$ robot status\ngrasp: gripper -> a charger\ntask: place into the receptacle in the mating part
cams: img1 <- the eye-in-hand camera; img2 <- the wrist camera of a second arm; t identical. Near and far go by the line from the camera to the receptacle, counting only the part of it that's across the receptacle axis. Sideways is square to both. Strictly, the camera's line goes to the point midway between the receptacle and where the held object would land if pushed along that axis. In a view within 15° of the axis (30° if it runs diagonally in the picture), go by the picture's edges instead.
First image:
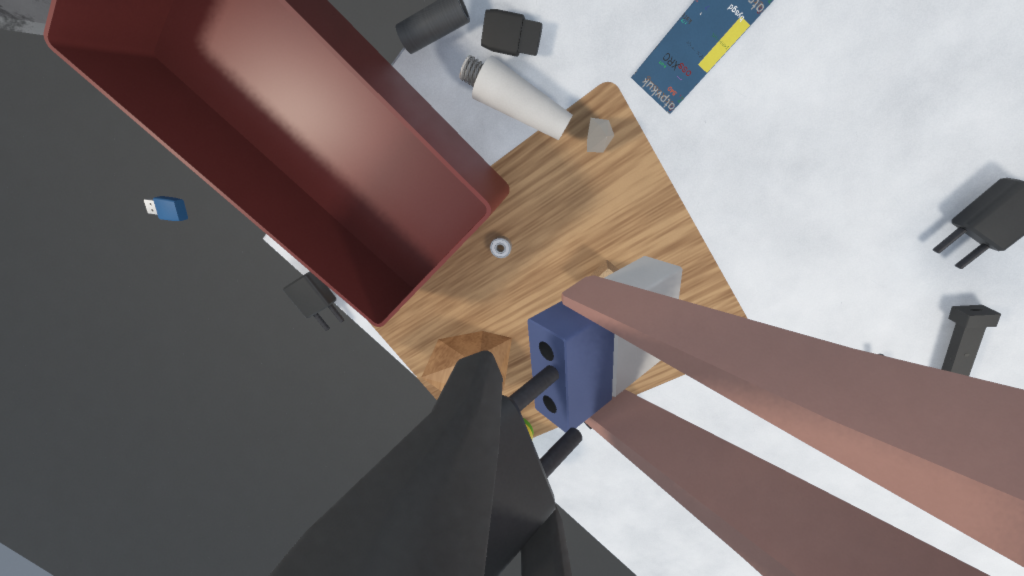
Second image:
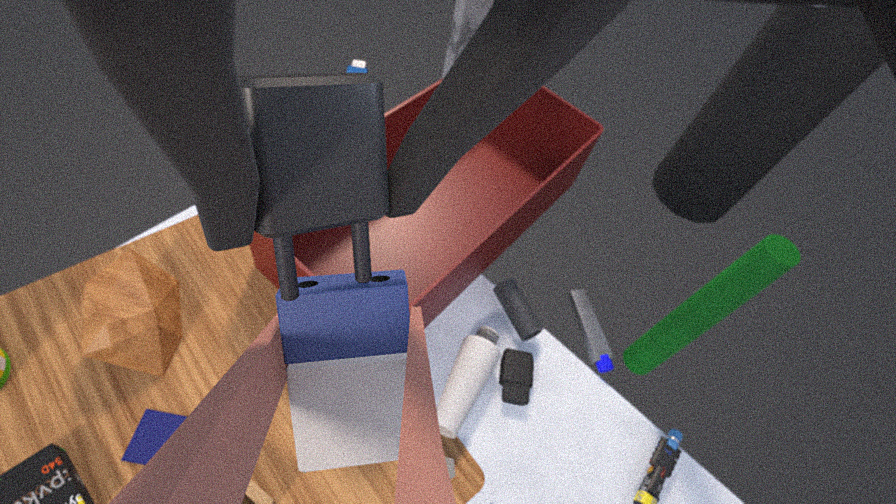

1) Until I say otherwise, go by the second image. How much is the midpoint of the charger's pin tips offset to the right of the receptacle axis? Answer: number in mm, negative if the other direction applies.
-4.1
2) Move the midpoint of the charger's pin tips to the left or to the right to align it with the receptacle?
right
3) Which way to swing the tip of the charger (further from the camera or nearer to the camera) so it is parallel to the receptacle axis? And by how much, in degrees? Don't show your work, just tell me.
nearer, 7°
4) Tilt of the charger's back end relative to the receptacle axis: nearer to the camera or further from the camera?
nearer
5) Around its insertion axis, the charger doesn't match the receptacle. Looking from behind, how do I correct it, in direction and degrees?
Clockwise by 22°
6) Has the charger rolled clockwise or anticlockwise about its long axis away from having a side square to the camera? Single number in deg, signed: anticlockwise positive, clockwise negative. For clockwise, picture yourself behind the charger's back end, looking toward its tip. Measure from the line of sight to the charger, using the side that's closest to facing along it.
16
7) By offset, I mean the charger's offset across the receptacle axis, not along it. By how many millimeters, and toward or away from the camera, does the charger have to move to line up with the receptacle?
6.8 mm away from the camera.
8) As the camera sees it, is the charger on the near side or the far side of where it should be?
the near side
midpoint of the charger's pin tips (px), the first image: (565, 402)
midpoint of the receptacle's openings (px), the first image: (547, 378)
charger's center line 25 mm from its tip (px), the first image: (498, 465)
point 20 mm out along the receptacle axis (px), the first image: (489, 417)
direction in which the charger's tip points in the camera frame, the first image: [0.69, -0.39, 0.61]
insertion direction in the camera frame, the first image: [0.77, -0.37, 0.52]
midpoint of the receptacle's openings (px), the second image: (343, 281)
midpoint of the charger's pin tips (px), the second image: (328, 288)
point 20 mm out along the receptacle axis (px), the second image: (337, 207)
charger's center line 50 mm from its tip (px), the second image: (306, 80)
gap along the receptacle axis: 0.7 mm
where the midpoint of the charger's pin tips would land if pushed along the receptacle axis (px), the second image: (328, 291)
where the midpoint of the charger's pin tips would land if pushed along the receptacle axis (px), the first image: (567, 401)
